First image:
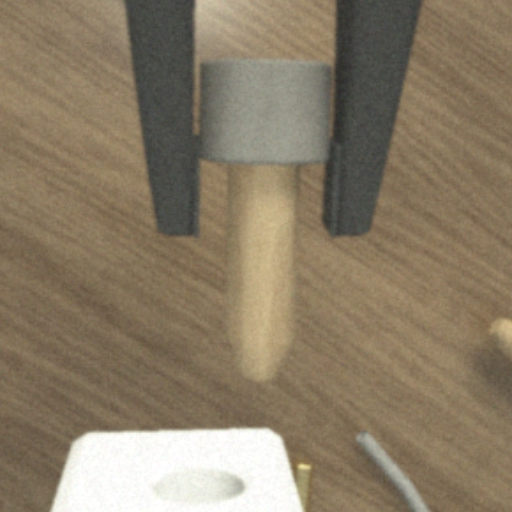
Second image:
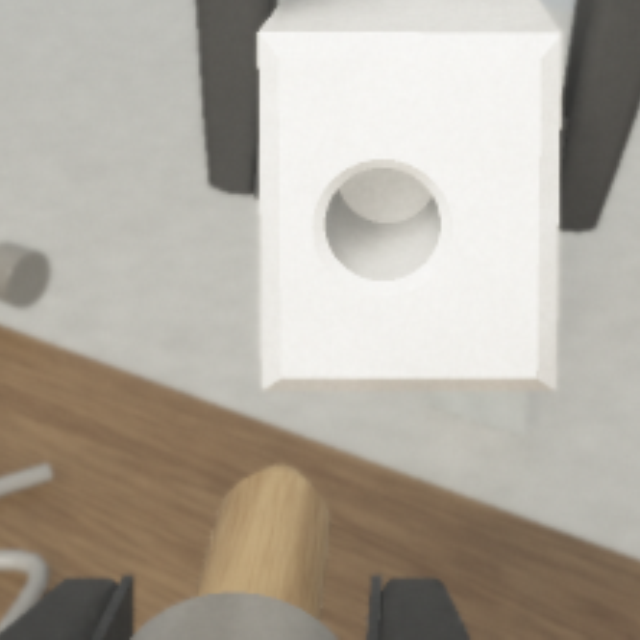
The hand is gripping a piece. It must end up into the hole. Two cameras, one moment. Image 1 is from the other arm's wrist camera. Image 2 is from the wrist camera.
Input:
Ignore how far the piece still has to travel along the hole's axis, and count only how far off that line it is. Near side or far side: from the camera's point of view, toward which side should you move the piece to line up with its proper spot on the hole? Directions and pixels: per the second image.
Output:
Near side
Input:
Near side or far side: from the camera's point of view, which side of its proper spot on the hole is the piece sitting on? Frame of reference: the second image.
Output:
Far side
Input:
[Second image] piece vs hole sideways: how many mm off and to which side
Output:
6 mm, left
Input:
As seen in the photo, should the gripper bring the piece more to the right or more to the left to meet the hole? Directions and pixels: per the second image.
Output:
It should bring it more to the right.
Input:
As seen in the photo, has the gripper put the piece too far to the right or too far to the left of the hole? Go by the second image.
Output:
It has put it too far to the left.
